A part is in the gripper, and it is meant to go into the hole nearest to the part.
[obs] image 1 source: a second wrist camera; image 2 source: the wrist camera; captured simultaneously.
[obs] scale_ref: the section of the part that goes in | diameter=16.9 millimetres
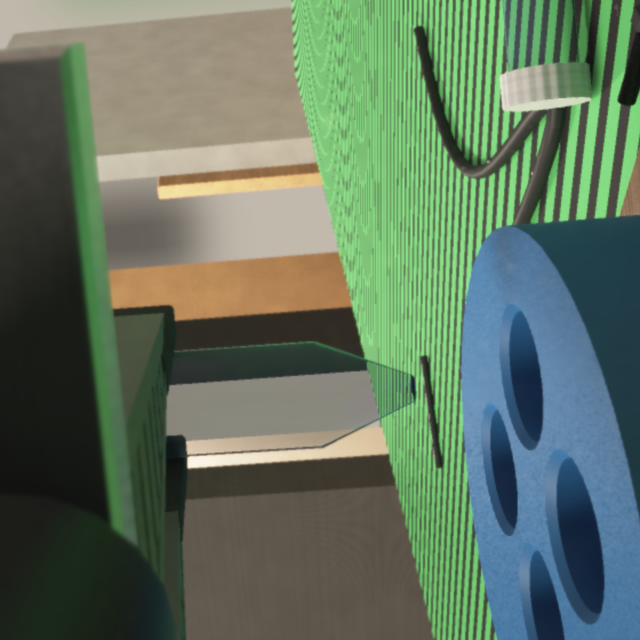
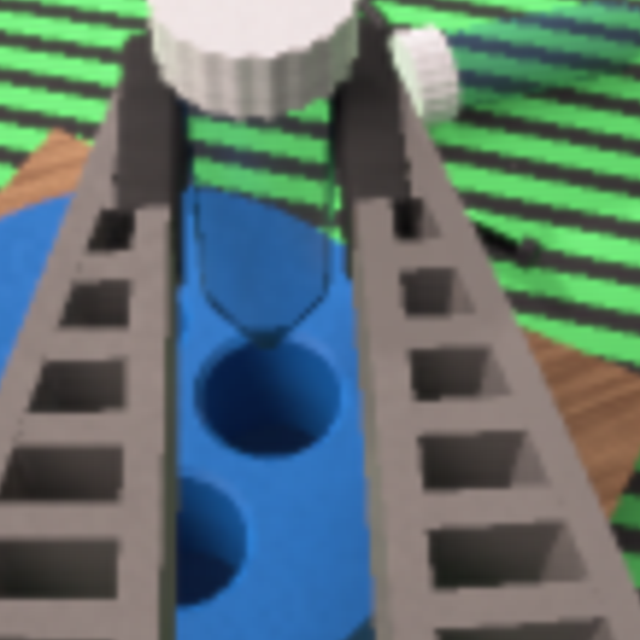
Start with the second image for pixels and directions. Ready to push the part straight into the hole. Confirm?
Yes. It's lined up and straight, so push it straight in.
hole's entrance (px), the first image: (519, 376)
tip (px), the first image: (413, 388)
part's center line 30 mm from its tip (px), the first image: (226, 400)
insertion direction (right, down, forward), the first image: [1.00, -0.08, -0.05]
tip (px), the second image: (267, 337)
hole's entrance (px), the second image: (271, 392)
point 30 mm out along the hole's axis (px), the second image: (265, 275)
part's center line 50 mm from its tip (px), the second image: (257, 86)
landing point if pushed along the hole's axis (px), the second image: (270, 399)
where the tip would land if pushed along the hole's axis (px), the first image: (522, 380)
